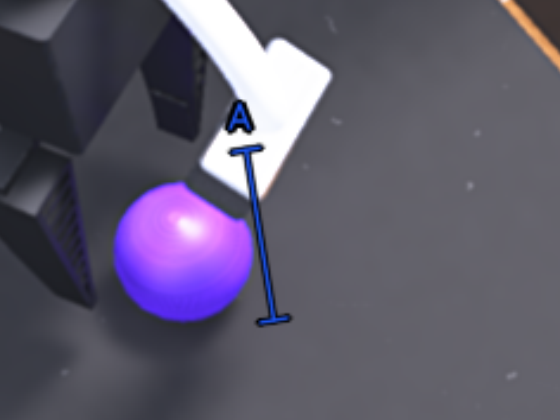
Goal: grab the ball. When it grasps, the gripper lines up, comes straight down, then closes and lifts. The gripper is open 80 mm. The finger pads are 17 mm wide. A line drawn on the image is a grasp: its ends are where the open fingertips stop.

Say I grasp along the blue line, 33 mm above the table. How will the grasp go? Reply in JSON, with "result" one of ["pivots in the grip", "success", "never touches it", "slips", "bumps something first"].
{"result": "slips"}
